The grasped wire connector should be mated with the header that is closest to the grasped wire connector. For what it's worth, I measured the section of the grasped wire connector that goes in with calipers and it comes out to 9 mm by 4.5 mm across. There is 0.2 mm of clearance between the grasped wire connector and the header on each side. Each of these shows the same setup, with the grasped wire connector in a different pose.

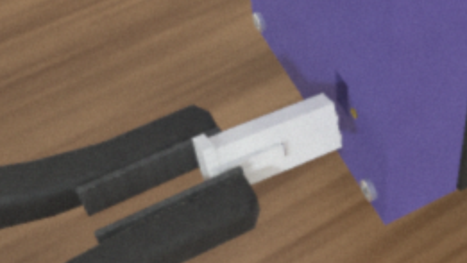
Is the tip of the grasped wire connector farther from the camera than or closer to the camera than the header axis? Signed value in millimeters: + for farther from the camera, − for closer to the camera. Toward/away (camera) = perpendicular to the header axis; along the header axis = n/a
-5
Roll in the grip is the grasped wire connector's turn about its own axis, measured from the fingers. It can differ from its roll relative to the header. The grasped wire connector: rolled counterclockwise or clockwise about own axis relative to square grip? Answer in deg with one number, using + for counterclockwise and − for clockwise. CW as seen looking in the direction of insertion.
24
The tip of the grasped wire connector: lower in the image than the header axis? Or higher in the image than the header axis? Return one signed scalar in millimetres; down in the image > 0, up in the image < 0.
4
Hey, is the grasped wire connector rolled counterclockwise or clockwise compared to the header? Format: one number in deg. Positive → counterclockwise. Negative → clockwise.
24
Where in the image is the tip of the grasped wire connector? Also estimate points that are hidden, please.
(333, 119)
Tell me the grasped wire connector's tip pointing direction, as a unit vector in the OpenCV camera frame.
[0.84, -0.33, 0.43]

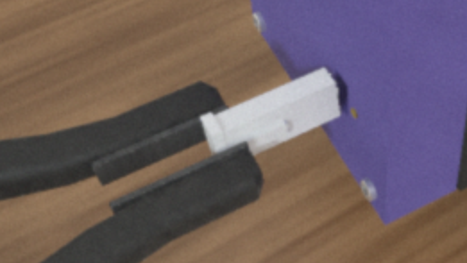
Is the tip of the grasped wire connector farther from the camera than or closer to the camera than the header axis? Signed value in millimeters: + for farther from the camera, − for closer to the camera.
2
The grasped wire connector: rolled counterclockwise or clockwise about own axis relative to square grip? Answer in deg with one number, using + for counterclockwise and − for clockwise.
13
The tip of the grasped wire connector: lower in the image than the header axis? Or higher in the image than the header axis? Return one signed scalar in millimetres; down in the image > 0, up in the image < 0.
-1
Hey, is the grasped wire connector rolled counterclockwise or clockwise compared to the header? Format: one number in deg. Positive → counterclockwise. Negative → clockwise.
6
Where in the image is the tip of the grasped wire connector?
(333, 91)
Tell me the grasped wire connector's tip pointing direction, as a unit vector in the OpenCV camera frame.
[0.85, -0.39, 0.35]

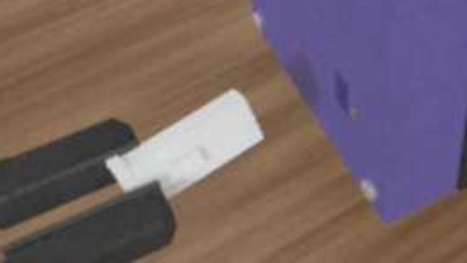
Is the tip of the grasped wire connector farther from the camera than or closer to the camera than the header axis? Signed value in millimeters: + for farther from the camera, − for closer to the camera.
-4
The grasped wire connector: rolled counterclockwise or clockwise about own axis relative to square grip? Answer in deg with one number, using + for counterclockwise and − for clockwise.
23
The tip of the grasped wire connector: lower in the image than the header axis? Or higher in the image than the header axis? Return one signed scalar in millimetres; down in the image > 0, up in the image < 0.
-3
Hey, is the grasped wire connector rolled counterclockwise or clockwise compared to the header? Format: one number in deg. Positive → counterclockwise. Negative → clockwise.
24
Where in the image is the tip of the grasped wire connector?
(250, 112)
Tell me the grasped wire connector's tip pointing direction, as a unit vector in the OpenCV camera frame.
[0.78, -0.51, 0.37]

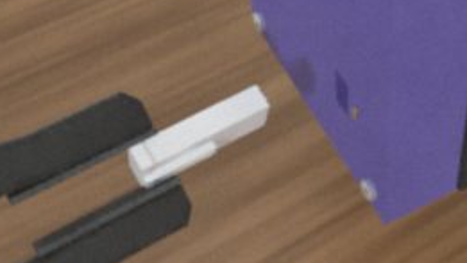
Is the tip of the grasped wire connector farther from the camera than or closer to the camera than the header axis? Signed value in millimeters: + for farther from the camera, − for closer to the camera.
1
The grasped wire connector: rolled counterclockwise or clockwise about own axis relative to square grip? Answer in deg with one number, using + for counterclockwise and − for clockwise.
28
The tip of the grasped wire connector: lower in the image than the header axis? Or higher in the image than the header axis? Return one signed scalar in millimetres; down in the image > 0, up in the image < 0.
-4
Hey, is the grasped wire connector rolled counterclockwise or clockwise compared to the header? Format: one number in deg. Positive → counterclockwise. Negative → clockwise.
-18
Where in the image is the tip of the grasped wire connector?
(261, 104)
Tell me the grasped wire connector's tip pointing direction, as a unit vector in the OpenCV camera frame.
[0.80, -0.42, 0.43]

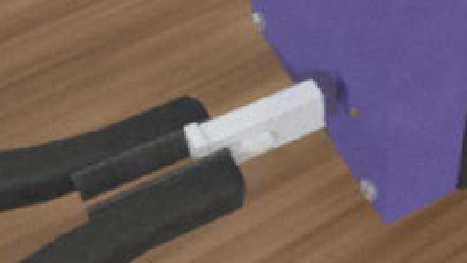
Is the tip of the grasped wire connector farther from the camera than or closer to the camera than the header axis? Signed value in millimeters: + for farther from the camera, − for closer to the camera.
0
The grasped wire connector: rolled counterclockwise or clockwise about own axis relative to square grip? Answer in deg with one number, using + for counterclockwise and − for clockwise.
0
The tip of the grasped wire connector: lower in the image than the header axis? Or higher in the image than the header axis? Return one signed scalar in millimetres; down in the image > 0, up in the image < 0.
0
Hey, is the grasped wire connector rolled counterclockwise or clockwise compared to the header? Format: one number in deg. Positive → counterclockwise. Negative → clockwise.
0
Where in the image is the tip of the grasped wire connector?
(319, 102)
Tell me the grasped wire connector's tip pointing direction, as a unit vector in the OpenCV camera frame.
[0.85, -0.36, 0.38]

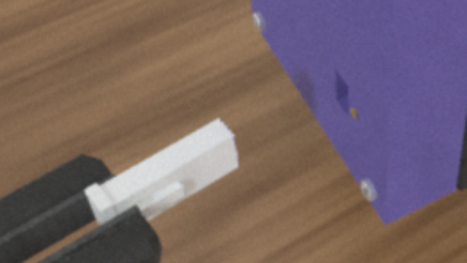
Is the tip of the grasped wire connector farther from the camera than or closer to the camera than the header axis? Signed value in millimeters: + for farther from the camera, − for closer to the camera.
-4
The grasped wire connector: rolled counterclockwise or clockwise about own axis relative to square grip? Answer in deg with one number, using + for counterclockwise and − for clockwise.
0
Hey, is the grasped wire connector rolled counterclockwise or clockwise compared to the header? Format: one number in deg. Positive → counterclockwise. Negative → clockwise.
1
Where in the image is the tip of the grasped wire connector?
(229, 142)
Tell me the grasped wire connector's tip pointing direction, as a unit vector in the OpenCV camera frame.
[0.75, -0.46, 0.47]

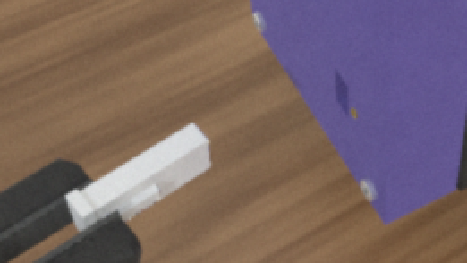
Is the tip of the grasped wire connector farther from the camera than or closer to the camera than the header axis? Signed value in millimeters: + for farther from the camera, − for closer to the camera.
4
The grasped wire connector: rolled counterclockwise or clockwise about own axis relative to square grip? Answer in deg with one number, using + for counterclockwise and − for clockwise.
0
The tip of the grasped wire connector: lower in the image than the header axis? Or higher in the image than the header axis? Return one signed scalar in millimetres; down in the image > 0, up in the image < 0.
-1
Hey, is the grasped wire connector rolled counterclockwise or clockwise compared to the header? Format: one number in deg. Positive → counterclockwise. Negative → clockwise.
-5
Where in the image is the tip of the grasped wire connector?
(202, 144)
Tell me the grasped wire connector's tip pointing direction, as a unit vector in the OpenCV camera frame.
[0.72, -0.48, 0.50]
